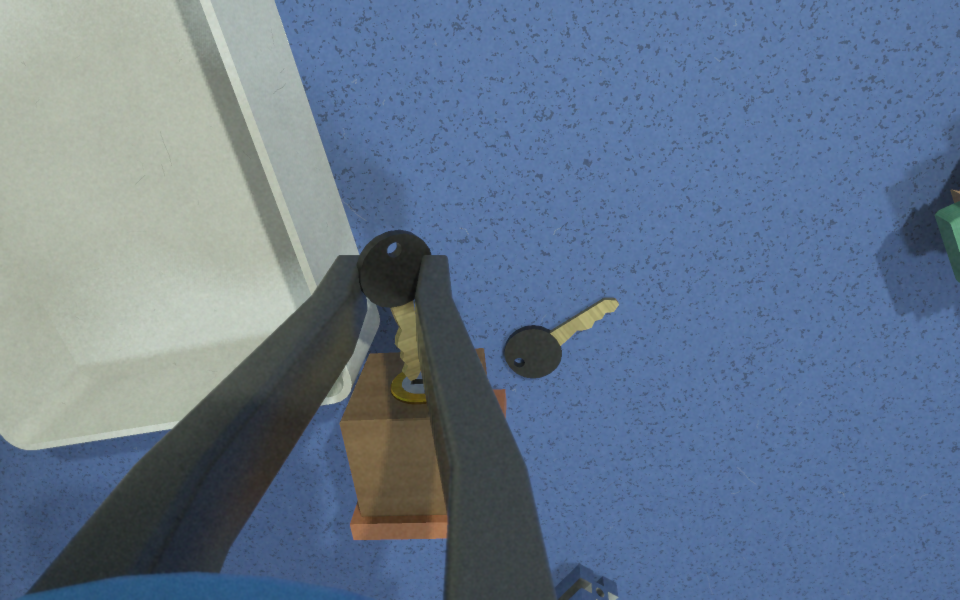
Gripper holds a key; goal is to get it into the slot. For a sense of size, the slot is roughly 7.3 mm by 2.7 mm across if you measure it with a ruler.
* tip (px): (412, 377)
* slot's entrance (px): (423, 381)
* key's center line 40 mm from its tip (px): (392, 253)
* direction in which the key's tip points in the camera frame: [0.07, 0.86, 0.51]
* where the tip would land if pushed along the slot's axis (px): (413, 385)
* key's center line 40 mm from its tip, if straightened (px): (390, 249)
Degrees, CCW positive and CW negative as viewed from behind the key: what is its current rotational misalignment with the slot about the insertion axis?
35°
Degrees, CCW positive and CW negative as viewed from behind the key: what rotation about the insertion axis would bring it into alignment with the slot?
-35°
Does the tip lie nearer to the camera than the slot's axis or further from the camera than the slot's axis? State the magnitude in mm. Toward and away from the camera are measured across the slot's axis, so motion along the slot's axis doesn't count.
nearer, 1 mm
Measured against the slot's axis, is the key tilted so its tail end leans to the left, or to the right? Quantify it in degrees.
right, 1 degree
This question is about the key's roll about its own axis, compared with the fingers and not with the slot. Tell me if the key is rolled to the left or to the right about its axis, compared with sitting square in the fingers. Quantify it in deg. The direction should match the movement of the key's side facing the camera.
right, 31 degrees
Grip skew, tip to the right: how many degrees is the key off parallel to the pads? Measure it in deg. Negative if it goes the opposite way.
4
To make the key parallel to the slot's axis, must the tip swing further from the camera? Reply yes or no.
no
